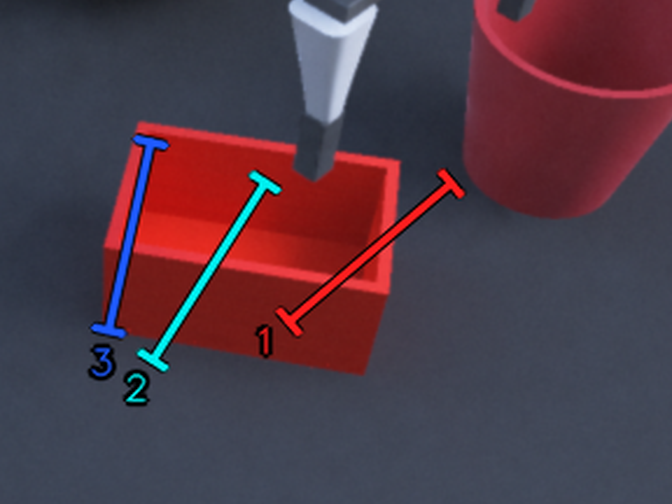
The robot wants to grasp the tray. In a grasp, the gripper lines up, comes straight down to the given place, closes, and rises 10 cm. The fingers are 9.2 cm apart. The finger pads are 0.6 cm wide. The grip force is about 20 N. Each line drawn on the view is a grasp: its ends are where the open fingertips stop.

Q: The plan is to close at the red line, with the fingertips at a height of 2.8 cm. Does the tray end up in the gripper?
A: No
